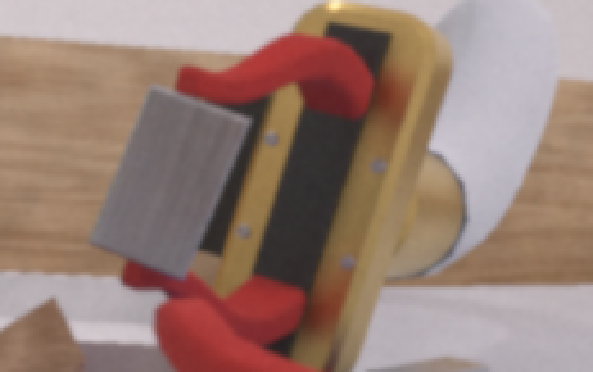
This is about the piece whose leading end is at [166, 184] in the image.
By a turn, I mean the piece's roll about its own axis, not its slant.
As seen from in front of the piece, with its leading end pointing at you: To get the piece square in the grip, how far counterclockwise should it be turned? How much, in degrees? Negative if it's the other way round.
+6
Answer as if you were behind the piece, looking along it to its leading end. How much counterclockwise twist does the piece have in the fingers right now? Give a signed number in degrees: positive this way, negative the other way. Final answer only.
+6
